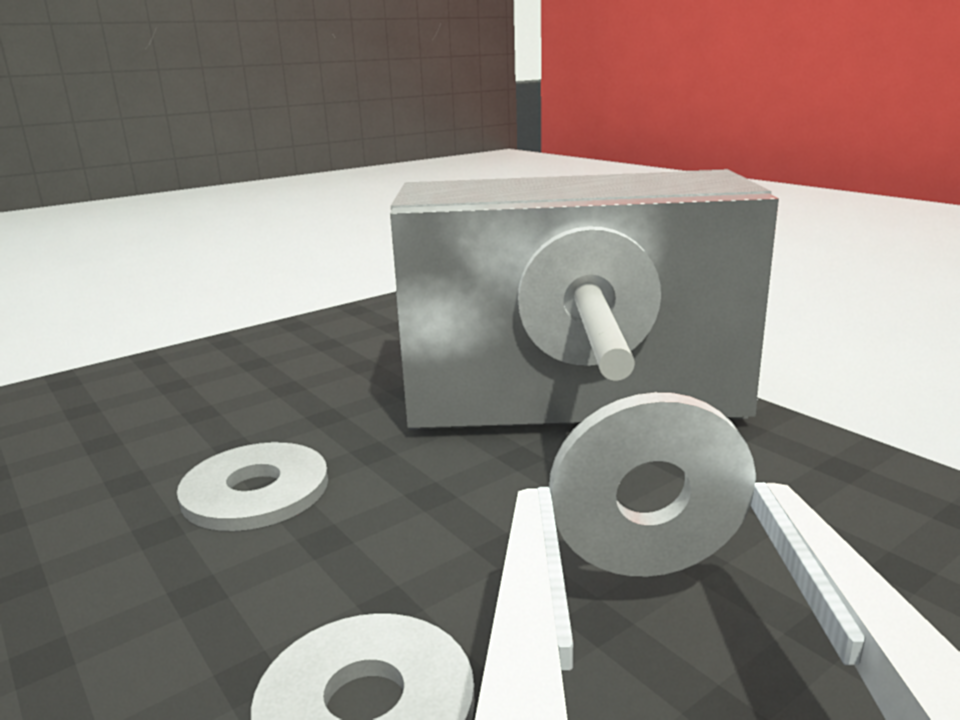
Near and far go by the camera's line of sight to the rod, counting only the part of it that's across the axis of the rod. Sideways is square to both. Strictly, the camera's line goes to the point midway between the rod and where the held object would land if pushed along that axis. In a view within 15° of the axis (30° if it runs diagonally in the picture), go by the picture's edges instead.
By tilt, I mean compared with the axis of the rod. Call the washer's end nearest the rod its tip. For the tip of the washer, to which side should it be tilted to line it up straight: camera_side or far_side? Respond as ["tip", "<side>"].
["tip", "far_side"]
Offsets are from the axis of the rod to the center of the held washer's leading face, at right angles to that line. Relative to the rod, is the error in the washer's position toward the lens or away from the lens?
Away from the lens
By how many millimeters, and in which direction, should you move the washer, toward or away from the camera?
14.7 mm toward the camera
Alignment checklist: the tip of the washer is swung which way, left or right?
left
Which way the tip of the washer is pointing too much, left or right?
It points too much to the left.
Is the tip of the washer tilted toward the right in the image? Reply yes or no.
no
